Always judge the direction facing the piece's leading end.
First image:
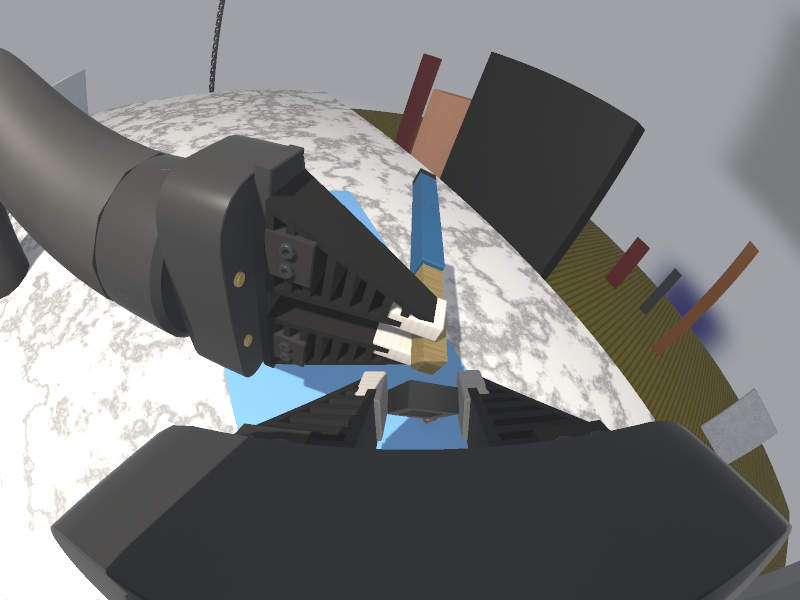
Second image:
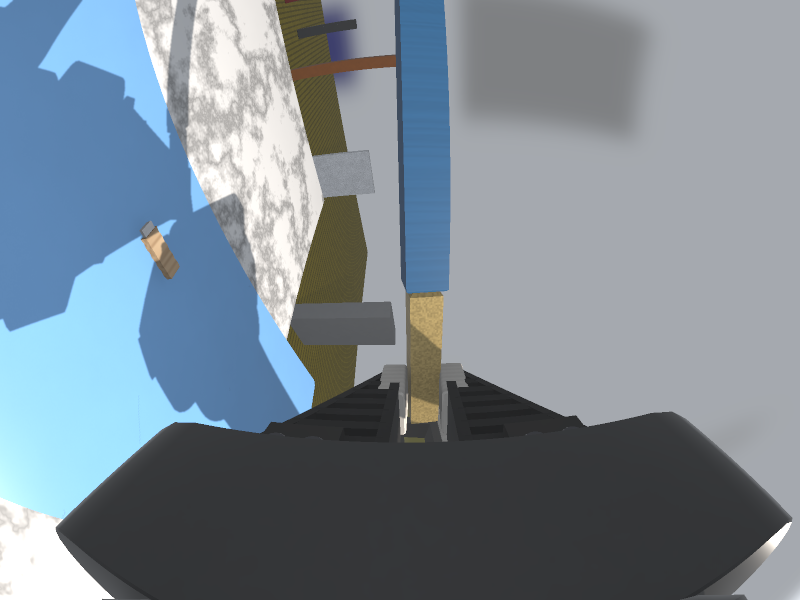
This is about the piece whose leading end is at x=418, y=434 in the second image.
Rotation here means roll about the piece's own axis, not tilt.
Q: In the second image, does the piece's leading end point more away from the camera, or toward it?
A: toward

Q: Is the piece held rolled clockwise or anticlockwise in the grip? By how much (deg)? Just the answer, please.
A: 28 degrees anticlockwise
